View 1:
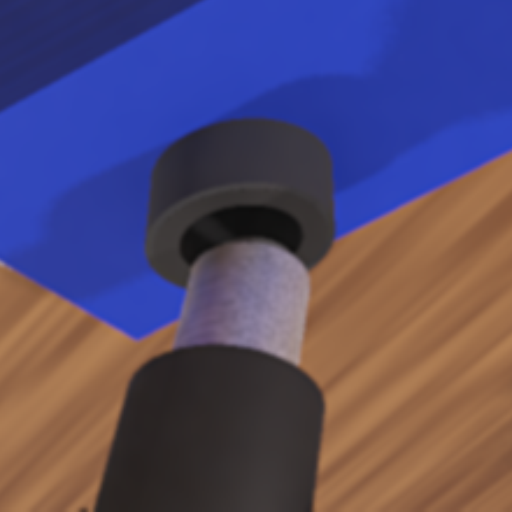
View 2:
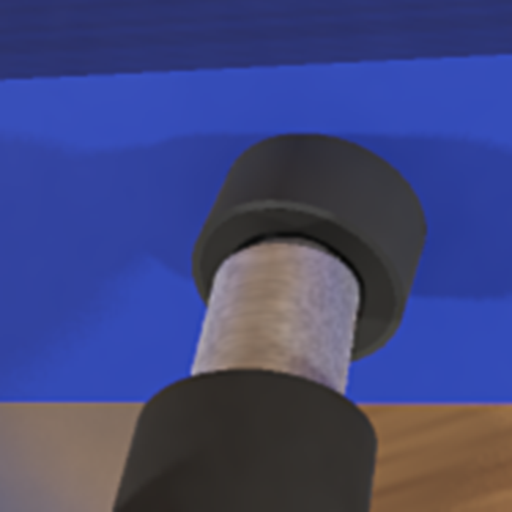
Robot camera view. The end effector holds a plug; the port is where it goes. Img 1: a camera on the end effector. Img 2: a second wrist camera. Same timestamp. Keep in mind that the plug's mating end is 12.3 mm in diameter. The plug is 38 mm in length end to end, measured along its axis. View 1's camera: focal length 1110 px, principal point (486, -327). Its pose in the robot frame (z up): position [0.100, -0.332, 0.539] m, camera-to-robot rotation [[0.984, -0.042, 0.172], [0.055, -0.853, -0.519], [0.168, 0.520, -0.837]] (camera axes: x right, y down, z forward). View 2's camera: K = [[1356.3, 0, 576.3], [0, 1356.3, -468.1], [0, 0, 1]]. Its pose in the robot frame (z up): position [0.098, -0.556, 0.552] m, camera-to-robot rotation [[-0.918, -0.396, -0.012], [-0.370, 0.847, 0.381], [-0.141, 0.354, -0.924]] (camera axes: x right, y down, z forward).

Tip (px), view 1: (254, 263)
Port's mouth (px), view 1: (241, 241)
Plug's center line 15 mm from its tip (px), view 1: (224, 414)
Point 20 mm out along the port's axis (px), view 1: (238, 453)
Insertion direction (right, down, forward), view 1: [-0.17, -0.52, 0.84]
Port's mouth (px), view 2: (297, 285)
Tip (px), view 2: (291, 269)
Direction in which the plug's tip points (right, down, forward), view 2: [0.00, -0.47, 0.88]
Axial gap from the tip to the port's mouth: 0.9 mm
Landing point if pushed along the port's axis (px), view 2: (294, 260)
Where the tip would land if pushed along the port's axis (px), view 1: (254, 255)

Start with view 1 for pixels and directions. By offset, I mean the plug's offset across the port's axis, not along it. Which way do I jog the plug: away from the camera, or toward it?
toward

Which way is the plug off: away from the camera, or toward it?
away

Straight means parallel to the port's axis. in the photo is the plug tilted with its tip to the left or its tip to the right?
right

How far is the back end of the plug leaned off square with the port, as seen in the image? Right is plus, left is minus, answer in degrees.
-10°

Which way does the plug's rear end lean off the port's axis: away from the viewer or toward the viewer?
Toward

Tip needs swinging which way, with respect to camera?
Toward the camera.
